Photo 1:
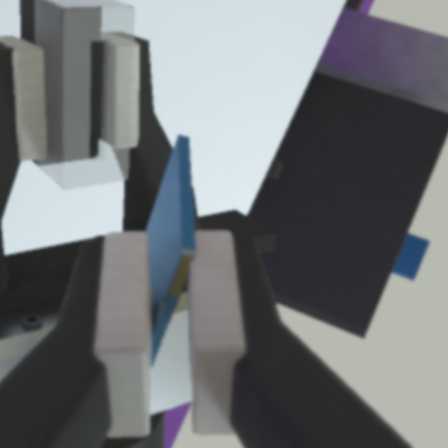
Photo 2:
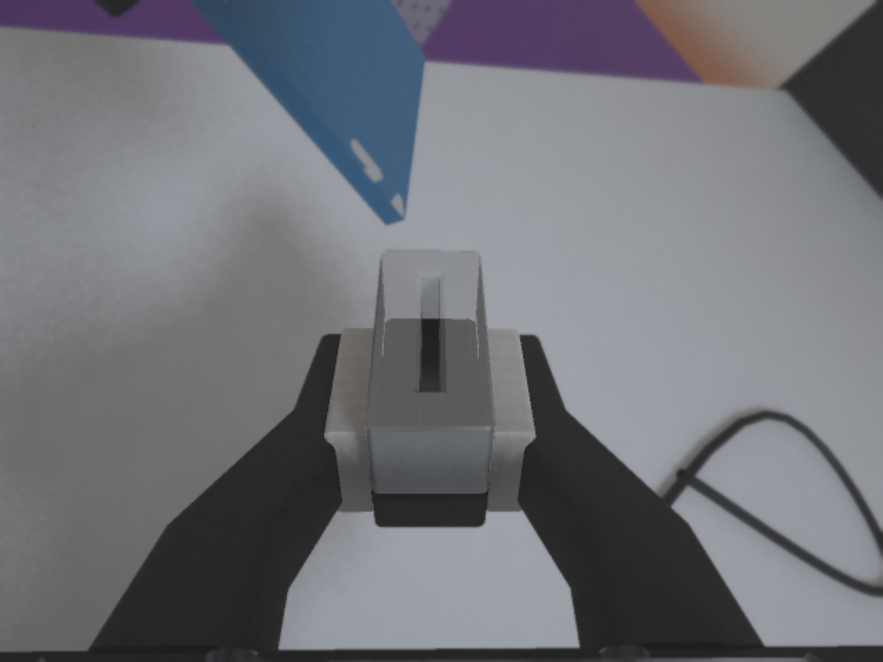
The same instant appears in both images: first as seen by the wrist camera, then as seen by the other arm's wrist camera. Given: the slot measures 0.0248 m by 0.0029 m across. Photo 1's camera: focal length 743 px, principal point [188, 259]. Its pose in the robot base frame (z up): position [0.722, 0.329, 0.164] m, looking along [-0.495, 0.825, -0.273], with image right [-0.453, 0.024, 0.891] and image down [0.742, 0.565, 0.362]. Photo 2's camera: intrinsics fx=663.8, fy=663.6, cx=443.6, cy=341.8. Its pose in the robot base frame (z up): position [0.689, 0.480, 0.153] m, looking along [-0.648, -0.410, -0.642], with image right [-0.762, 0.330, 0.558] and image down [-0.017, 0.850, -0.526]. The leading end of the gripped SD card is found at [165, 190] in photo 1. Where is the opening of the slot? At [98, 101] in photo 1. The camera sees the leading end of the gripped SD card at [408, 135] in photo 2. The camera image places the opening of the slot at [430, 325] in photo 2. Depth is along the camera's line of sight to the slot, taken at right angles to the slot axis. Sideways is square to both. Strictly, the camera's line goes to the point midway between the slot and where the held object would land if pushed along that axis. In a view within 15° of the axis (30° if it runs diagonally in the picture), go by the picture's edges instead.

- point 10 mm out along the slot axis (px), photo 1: [120, 115]
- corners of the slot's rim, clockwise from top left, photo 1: [92, 41], [105, 41], [103, 156], [90, 158]
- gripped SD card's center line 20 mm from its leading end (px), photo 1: [165, 262]
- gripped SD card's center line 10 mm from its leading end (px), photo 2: [353, 58]
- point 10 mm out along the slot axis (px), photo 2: [430, 269]
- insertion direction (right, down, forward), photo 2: [-0.02, 0.73, 0.68]
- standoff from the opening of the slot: 32 mm
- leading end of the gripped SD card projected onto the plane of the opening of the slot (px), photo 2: [413, 359]
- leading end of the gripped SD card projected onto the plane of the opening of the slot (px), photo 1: [87, 134]
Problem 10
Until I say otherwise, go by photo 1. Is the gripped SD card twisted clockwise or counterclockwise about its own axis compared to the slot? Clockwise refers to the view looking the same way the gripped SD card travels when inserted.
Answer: clockwise
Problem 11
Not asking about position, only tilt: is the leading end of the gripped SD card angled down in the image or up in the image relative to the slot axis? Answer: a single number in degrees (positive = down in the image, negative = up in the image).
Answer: -27
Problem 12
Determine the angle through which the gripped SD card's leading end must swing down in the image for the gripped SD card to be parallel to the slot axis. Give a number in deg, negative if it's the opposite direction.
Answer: 27
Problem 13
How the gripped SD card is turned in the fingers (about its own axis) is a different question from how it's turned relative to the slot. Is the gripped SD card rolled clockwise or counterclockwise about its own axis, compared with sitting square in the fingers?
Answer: clockwise
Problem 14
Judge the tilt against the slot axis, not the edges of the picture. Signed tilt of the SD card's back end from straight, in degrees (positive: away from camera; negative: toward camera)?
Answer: -18°
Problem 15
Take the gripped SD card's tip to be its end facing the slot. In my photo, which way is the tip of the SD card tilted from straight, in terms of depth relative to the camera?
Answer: Away from the camera
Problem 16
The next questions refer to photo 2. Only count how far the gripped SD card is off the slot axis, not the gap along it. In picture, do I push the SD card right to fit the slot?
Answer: Yes
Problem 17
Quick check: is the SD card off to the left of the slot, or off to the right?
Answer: It's off to the left.
